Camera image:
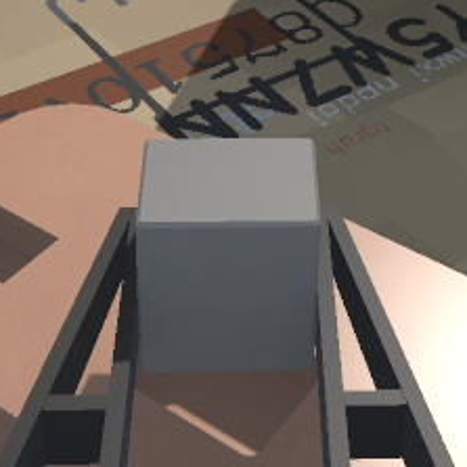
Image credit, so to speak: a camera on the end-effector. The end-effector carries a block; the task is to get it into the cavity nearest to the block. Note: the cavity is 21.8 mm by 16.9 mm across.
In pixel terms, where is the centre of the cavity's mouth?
(221,368)
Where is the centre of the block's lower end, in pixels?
(228,323)
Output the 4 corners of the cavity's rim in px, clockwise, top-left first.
(108,372), (194,290), (332,365), (252,460)
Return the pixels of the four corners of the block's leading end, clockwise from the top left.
(151,281), (305,279), (310,369), (143,372)
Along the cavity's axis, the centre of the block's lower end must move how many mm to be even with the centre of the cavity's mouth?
6.4 mm
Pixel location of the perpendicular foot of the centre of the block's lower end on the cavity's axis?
(221,329)
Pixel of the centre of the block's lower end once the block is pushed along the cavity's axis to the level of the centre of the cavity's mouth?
(227,362)
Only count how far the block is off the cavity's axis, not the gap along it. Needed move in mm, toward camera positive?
1.0 mm
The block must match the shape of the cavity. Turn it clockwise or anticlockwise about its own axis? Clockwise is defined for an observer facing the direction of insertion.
Clockwise
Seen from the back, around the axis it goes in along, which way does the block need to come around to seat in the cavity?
Clockwise
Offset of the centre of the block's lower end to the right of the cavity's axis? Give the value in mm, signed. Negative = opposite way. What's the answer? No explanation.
0.8
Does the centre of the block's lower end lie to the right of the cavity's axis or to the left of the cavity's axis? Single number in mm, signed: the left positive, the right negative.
-0.8
